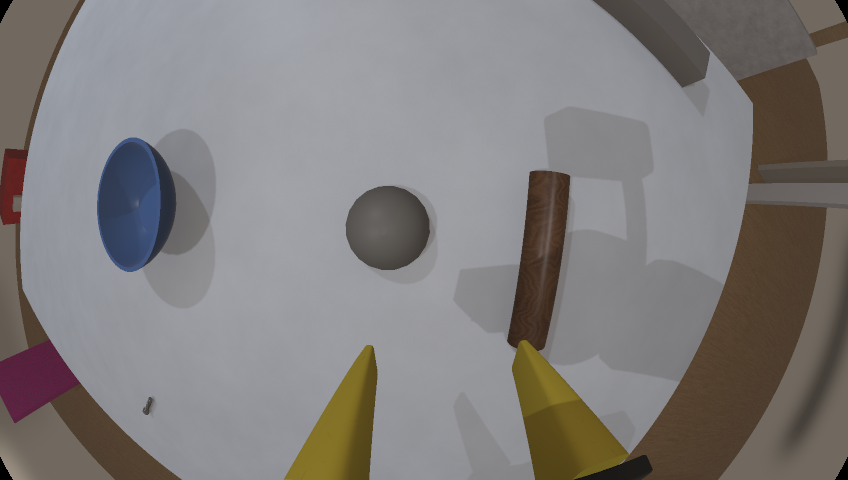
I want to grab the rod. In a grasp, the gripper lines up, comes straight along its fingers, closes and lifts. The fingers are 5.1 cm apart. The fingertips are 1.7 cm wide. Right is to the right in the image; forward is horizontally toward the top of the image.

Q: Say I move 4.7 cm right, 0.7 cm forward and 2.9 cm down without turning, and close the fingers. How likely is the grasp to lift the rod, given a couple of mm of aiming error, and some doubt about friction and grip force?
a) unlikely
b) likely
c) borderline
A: a

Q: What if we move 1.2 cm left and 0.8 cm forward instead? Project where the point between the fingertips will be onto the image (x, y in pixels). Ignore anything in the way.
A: (412, 341)

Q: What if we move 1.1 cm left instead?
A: (415, 360)
